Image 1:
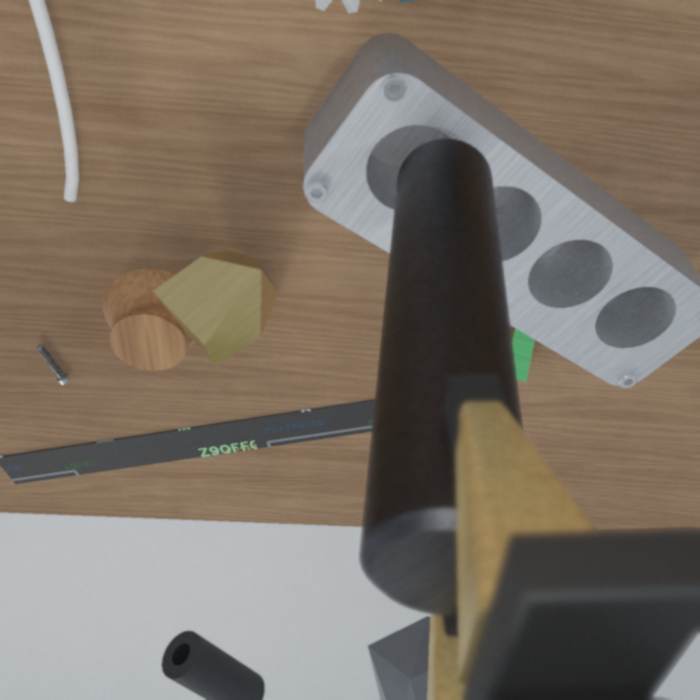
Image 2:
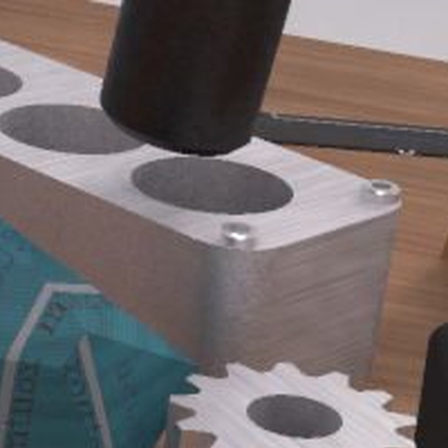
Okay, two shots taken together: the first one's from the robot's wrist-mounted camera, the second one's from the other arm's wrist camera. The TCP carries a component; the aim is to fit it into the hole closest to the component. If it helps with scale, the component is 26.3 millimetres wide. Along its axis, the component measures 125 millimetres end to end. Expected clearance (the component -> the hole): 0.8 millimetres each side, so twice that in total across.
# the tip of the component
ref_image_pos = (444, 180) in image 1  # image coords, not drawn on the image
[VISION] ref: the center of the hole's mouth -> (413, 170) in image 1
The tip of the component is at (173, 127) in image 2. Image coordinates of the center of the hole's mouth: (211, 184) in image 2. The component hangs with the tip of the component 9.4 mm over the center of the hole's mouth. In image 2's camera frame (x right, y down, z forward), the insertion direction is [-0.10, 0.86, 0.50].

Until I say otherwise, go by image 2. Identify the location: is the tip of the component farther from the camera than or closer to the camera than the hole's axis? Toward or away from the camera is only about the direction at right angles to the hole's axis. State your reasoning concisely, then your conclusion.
Image 2: tip at (173, 127), hole at (211, 184)
Image 1: tip at (444, 180), hole at (413, 170)
Let g be the gap along the axis, d the offset away from image 2's camera, and s the offset to the right in image 2
s ≈ -7.6 mm
In image 2 it looks 8.5 mm out along the axis: 0.94 g + 0.33 d = 8.5
In image 1 it looks 4.7 mm out along the axis: 0.48 g + 0.86 d - 0.17 s = 4.7
Solving: g = 9.5 mm, d = -1.3 mm
Final answer: Closer

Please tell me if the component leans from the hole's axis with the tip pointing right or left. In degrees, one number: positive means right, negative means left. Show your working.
Tip at (173, 127)
20 mm back along its center line: (203, 11)
If it were straight, that would be at (186, 7)
The difference has a component of 17.2 px right
At about 6.21 px/mm, that's 17.2 / 6.21 = 2.8 mm
Its back end leans asin(2.8 / 20) = 8° that way, so its tip points left
Final answer: -8
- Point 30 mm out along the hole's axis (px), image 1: (426, 225)
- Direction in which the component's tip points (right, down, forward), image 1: [0.10, -0.64, 0.76]
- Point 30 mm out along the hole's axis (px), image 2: (234, 7)
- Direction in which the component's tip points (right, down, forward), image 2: [-0.23, 0.82, 0.53]
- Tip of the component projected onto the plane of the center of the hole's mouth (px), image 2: (167, 181)
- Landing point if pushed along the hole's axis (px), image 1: (439, 164)
